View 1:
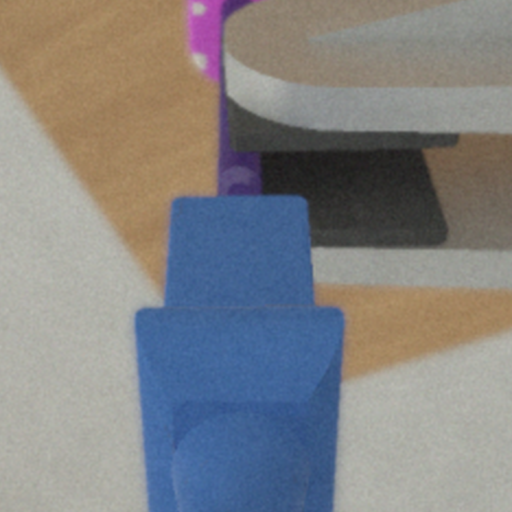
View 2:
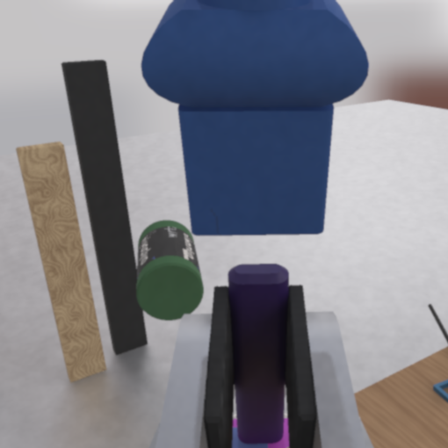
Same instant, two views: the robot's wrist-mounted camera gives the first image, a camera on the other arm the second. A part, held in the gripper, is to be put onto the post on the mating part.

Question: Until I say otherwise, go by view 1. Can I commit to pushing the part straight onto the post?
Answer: Yes. It's lined up and straight, so push it straight on.
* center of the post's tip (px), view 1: [239, 213]
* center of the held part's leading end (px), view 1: [239, 273]
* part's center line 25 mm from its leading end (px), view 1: [240, 470]
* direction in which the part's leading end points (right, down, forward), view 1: [-0.04, -0.65, 0.76]
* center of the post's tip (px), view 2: [258, 268]
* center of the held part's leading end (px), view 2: [257, 209]
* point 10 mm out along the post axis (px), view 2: [257, 209]
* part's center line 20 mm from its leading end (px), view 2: [255, 51]
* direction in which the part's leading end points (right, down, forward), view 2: [-0.01, 0.80, 0.60]
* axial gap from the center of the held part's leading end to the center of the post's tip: 9.9 mm
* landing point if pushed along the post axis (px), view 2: [258, 268]
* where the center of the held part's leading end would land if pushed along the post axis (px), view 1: [239, 213]
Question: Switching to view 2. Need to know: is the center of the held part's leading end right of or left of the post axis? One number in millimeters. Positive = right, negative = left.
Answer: 0.0
